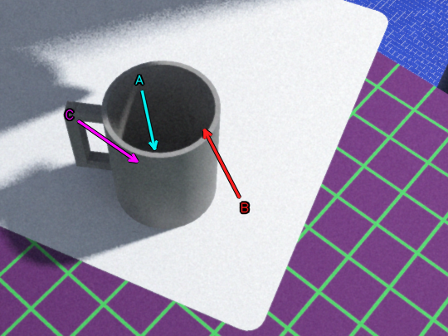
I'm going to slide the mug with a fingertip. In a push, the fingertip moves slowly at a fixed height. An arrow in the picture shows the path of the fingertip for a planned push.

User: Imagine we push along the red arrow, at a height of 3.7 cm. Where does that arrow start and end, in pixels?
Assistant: From [239, 197] to [204, 130]

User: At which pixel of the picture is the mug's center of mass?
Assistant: [155, 152]

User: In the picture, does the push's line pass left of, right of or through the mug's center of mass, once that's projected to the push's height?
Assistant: Right of it

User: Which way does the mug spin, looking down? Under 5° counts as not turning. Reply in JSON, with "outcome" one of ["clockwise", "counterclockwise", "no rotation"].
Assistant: {"outcome": "counterclockwise"}
